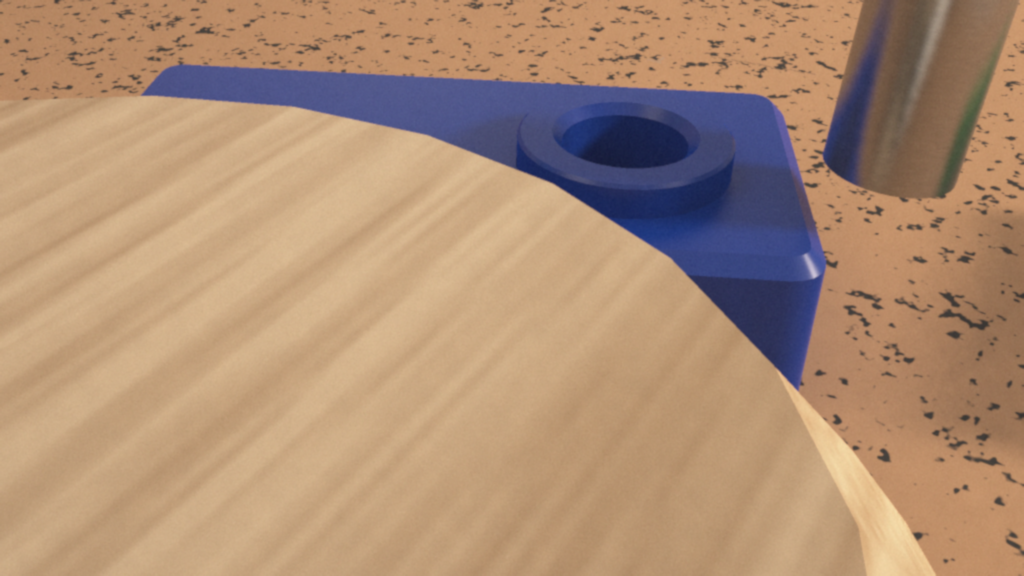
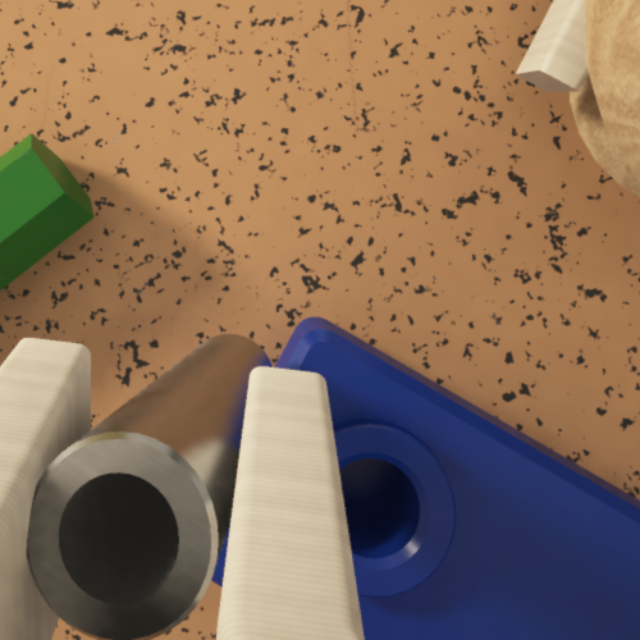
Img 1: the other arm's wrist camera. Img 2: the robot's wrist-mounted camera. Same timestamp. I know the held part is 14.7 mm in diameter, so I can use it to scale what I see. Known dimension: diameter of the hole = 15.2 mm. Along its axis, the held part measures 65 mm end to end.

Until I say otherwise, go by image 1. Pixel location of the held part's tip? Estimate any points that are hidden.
[888, 166]

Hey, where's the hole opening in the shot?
[625, 133]

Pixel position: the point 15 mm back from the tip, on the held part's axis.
[927, 39]

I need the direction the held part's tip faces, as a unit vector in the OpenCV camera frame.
[-0.08, 0.83, 0.55]

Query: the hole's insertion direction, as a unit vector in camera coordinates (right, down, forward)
[-0.02, 0.83, 0.56]

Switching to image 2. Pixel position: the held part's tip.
[229, 380]

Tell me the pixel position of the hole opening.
[372, 510]

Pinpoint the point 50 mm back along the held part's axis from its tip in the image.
[163, 474]

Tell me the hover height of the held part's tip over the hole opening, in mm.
0.6 mm

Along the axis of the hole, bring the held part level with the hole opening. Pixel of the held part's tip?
[229, 379]

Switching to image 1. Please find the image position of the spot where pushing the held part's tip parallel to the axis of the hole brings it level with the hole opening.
[887, 171]

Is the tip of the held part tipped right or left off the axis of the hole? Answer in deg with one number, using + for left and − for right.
3

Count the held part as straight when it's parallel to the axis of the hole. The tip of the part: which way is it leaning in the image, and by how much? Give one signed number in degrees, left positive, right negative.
3°

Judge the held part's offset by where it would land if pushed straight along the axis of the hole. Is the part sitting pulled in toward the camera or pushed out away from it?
Pulled in toward the camera, 0.9 mm.

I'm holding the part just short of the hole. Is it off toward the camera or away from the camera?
It's off toward the camera.

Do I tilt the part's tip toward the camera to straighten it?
No.
